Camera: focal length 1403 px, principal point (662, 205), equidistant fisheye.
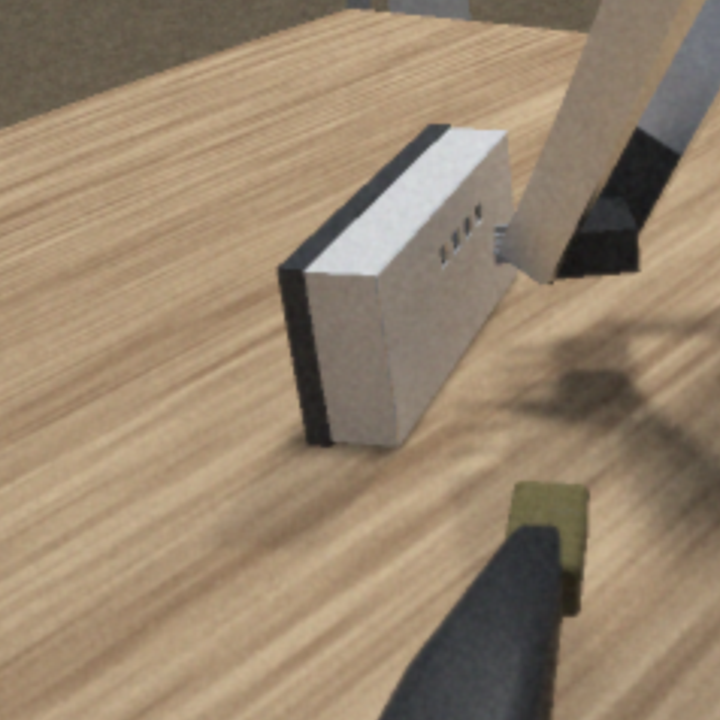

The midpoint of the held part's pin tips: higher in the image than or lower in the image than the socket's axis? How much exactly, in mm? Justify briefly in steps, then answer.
Leading end at (494, 244), socket at (462, 234)
Gap along the axis ≈ 12.4 mm
Pushed straight in, it lands at (438, 242)
Its miss has a component of 8.9 px toward the bottom of the picture
Scale that way ≈ 4.68 px/mm
Offset = 8.9 / 4.68 = 1.9 mm
Final answer: Lower, 1.9 mm
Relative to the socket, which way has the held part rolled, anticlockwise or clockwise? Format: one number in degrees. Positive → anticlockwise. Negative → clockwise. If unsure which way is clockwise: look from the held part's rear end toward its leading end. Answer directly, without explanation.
-10
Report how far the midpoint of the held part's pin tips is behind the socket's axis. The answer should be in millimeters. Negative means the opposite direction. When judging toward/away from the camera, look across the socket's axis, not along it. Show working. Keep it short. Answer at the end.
Leading end at (494, 244), socket at (462, 234)
Gap along the axis ≈ 12.4 mm
Pushed straight in, it lands at (438, 242)
Its miss has a component of 24.1 px toward the viewer
Scale that way ≈ 1.57 px/mm
Offset = 24.1 / 1.57 = 15.4 mm
Final answer: -15.4
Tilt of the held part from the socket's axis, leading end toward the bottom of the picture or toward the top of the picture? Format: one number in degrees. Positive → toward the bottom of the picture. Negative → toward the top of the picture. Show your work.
Leading end at (494, 244)
20 mm back along its center line: (591, 236)
If it were straight, that would be at (588, 247)
The difference has a component of 11.1 px toward the top of the picture
At about 4.89 px/mm, that's 11.1 / 4.89 = 2.3 mm
Its rear end leans asin(2.3 / 20) = 7° that way, so its leading end points toward the bottom of the picture
Final answer: 7
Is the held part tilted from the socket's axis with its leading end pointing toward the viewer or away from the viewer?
Toward
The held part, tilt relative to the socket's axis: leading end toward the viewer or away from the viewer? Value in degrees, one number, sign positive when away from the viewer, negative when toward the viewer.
-16
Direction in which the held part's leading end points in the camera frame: [-0.99, 0.08, -0.09]
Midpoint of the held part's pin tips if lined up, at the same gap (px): (516, 235)
